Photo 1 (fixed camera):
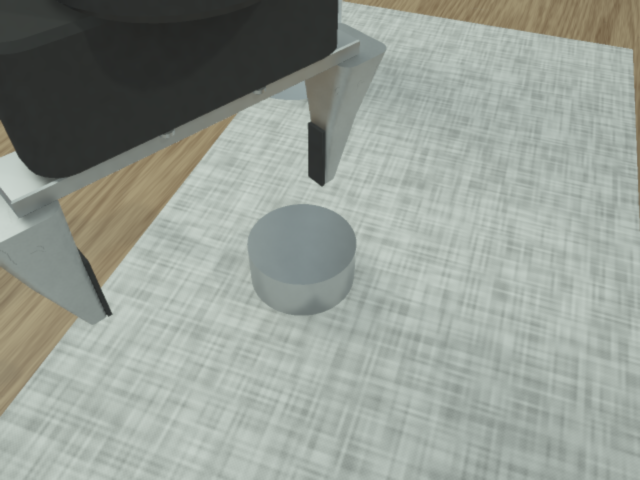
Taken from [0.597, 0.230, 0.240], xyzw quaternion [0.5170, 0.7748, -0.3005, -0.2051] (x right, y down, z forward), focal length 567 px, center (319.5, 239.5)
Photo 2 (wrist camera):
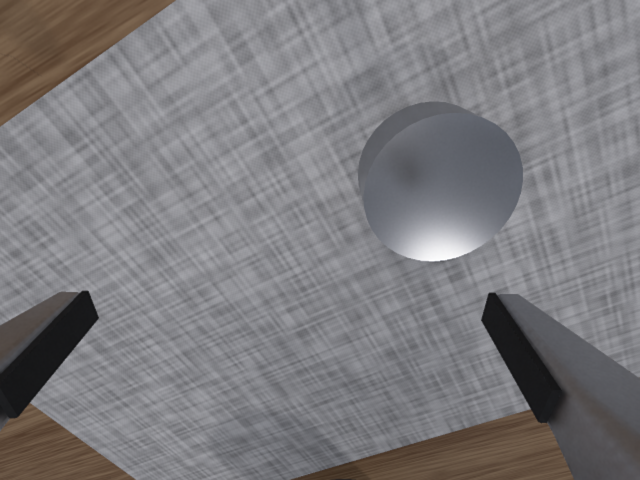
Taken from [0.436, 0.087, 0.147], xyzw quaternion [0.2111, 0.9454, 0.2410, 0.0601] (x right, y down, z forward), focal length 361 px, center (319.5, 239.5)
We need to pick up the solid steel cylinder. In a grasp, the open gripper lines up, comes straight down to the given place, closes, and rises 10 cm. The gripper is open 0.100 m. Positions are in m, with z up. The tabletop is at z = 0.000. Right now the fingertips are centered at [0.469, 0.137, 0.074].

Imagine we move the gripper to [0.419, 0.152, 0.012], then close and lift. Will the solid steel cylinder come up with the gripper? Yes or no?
Yes
